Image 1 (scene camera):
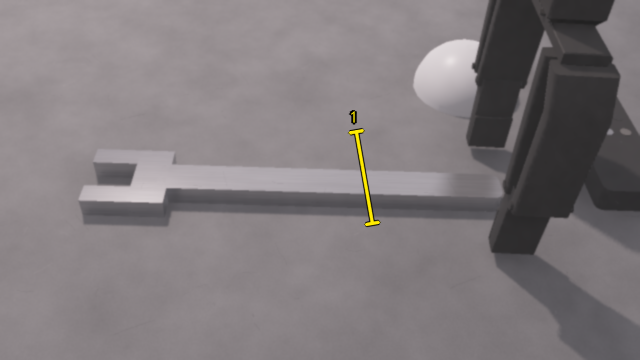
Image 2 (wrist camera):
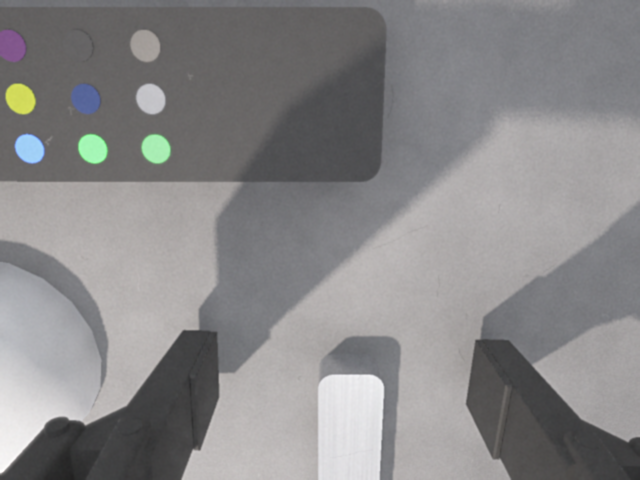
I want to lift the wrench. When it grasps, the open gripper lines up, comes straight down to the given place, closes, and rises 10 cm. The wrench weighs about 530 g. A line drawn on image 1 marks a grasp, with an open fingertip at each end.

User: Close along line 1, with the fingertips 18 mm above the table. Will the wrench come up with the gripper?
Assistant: No.

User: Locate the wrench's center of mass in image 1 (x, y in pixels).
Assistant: (277, 186)
